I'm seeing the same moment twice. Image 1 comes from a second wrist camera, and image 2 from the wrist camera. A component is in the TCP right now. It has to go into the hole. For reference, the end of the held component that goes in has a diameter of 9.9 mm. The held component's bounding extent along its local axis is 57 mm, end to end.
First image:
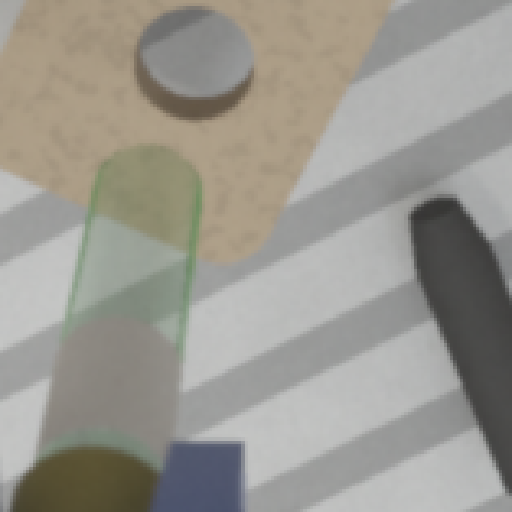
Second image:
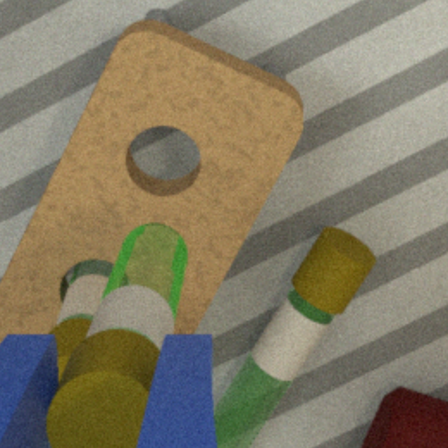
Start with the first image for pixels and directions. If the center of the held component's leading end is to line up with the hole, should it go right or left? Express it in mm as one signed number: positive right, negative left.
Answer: 1.6
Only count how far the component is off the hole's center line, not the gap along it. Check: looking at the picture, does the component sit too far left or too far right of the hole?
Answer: Too far left
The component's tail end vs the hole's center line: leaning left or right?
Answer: right
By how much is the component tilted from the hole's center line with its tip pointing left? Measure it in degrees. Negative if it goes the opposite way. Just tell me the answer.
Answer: 1.9
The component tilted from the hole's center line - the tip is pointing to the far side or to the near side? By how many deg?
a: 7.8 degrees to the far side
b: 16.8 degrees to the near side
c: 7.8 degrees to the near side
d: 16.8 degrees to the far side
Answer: c
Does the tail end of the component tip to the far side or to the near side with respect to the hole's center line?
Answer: far side
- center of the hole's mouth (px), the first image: (194, 64)
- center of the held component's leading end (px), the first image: (149, 187)
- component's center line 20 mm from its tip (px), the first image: (128, 311)
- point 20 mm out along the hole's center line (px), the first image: (179, 131)
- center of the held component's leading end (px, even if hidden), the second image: (154, 254)
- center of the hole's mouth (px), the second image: (163, 161)
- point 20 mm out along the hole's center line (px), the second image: (152, 209)
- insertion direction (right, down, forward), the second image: [0.00, -0.28, 0.96]
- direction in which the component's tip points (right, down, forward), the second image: [0.00, -0.14, 0.99]
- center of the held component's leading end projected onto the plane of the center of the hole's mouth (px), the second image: (172, 163)
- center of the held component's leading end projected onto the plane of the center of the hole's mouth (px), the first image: (178, 61)
